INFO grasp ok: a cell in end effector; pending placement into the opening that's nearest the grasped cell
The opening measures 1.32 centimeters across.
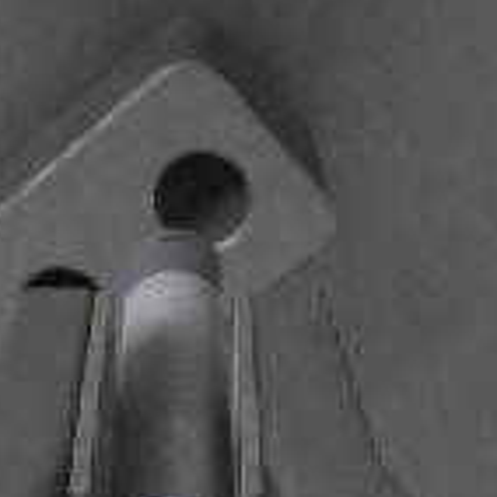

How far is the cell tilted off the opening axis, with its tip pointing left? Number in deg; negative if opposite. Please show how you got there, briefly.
Tip at [174, 269]
30 mm back along its center line: [173, 441]
If it were straight, that would be at [161, 395]
The difference has a component of 14.9 px right
At about 11.29 px/mm, that's 14.9 / 11.29 = 1.3 mm
Its rear end leans asin(1.3 / 30) = 2° that way, so its tip points left
So: 2
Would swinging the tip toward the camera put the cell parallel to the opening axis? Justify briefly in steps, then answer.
If it were straight, the cell would be seen about 22° from end-on
It's seen about 31° from end-on
Its rear end leans 31 - 22 = 9° away from the camera, so its tip points toward the camera
So: No
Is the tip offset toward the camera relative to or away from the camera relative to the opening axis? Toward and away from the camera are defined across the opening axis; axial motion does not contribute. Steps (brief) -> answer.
Tip at [174, 269], opening at [201, 201]
Gap along the axis ≈ 31.0 mm
Pushed straight in, it lands at [183, 183]
Its miss has a component of 16.8 px toward the camera
Scale that way ≈ 7.06 px/mm
Offset = 16.8 / 7.06 = 2.4 mm
So: Toward
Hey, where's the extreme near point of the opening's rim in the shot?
[205, 155]
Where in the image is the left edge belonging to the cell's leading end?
[129, 266]
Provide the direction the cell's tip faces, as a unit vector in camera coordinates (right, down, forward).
[-0.01, -0.51, 0.86]
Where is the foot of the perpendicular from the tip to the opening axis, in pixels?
[197, 290]
